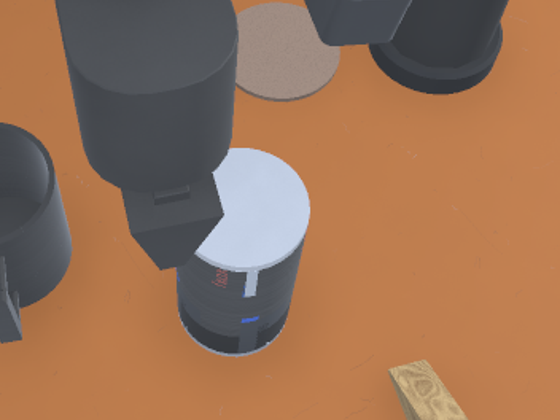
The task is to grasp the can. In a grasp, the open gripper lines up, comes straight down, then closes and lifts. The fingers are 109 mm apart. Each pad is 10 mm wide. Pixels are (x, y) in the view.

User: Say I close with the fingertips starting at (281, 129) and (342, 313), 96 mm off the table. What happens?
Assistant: It slips out as the fingers close.
